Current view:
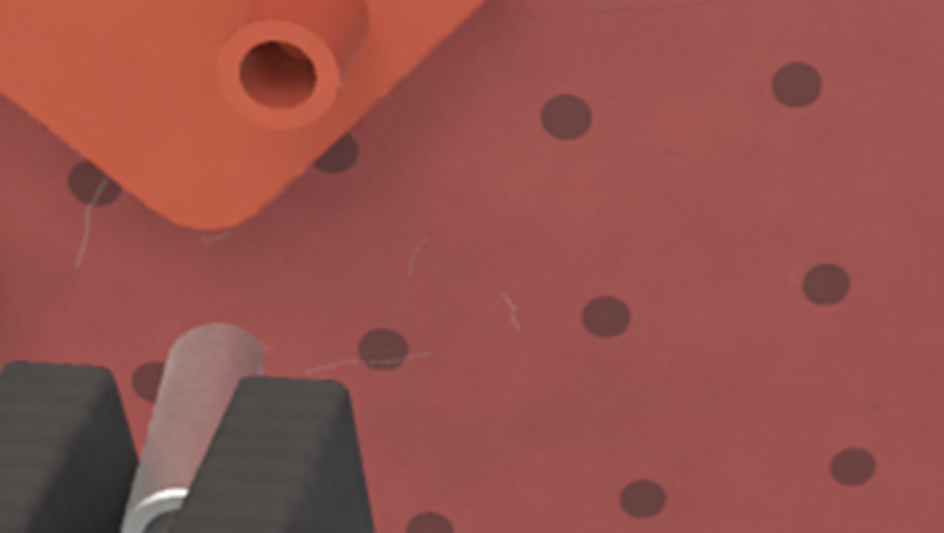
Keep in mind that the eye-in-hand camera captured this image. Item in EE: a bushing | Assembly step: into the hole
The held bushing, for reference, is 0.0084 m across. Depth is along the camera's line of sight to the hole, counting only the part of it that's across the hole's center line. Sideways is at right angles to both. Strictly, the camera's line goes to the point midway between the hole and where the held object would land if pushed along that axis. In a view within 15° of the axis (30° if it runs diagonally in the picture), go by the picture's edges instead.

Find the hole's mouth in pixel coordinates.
[277, 75]
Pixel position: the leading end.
[216, 364]
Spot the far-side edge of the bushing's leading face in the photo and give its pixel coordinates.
[196, 401]
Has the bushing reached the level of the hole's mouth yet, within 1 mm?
no
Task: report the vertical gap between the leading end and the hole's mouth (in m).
0.052 m
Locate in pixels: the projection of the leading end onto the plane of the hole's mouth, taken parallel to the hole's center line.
[339, 122]
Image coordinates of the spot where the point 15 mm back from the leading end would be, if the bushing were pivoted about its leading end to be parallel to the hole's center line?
[166, 463]
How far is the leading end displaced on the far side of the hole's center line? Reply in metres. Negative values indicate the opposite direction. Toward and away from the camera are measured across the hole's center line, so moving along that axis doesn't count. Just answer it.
+0.002
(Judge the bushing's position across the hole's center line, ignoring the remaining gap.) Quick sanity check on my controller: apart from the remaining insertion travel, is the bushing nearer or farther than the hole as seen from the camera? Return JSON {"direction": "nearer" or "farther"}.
{"direction": "farther"}
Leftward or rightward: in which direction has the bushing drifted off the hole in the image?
Rightward
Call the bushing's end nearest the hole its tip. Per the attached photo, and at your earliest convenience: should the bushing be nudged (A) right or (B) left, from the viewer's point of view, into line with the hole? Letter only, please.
B
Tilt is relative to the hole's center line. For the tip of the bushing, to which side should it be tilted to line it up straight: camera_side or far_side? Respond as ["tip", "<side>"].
["tip", "camera_side"]
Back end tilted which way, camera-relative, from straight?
Toward the camera.
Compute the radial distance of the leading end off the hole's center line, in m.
0.009 m
